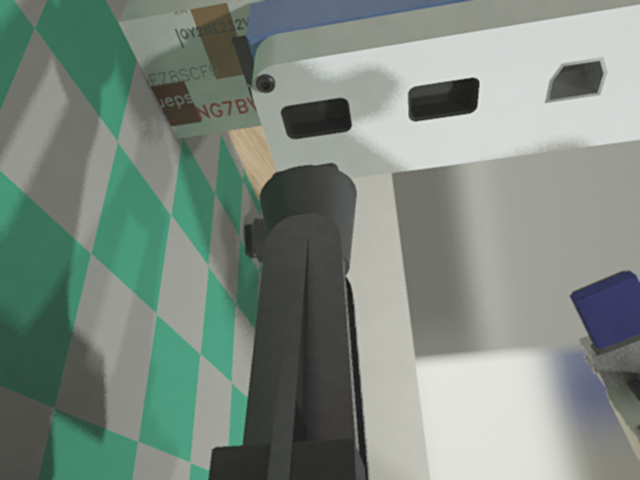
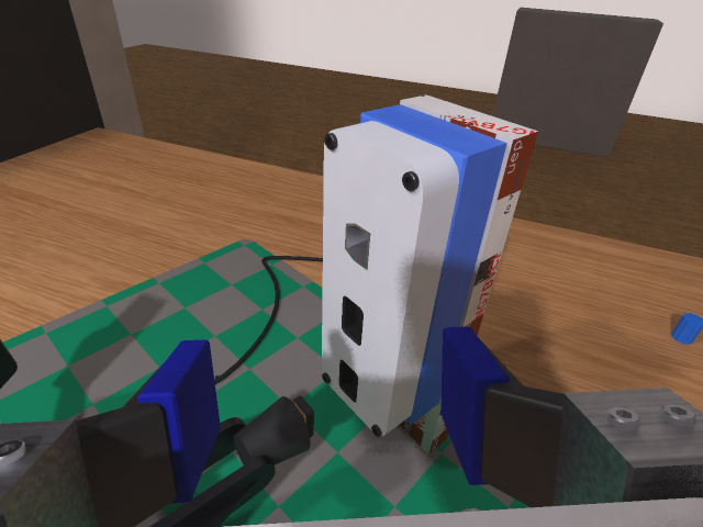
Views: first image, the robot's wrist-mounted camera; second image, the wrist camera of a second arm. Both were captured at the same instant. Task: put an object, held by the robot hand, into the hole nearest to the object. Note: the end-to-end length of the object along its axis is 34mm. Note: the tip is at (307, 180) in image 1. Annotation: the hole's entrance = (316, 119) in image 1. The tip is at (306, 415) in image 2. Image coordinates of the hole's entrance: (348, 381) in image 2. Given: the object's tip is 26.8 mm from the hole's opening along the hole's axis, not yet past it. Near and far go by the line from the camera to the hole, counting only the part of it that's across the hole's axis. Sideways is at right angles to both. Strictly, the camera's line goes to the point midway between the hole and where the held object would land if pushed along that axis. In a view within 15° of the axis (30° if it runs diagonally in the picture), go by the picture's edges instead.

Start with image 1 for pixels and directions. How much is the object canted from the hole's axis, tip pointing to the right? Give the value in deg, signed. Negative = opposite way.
-2.2

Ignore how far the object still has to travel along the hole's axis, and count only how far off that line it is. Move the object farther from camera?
No

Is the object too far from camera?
Yes

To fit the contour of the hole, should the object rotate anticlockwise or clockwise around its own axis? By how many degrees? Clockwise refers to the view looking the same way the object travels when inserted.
0.0°
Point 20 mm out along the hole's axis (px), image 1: (317, 159)
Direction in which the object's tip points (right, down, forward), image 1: [-0.06, -0.78, 0.63]
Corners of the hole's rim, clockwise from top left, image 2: (341, 359), (357, 375), (355, 402), (339, 386)
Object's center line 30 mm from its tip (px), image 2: (251, 449)
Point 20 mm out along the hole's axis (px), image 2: (316, 401)
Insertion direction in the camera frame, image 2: [0.77, -0.34, 0.54]
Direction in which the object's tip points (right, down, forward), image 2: [0.77, -0.31, 0.56]
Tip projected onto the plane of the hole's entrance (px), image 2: (349, 387)
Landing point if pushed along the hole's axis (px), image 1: (307, 124)

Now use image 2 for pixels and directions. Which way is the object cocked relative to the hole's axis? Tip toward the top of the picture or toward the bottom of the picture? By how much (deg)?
Down, 1.2°

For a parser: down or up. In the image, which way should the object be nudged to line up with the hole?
up

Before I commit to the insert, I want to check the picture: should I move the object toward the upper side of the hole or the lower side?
Move it toward the upper side in the picture.
